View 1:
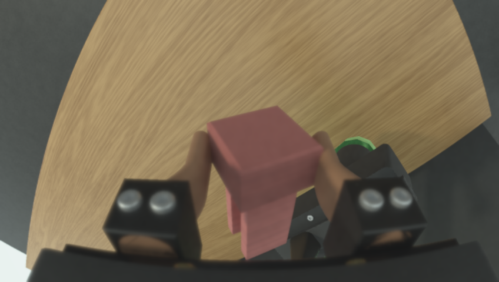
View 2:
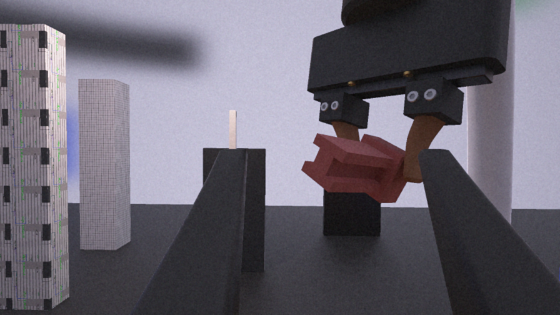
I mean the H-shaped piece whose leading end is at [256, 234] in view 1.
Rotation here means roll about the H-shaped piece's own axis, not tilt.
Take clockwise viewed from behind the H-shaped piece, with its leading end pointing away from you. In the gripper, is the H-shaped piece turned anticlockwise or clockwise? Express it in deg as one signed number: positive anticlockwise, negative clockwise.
25.6
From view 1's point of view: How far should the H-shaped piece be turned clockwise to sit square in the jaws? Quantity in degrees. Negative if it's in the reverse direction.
25.6
